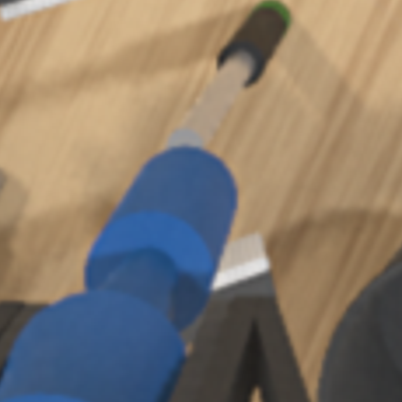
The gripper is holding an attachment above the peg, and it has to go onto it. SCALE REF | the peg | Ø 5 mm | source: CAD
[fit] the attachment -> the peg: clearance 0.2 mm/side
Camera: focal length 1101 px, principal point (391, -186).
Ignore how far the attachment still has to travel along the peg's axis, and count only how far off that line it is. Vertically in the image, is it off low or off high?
High
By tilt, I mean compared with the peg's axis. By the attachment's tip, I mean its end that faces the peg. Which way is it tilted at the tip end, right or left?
left
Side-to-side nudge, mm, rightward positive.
-5.2 mm
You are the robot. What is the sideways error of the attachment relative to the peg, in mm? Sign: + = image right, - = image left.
+5.2 mm
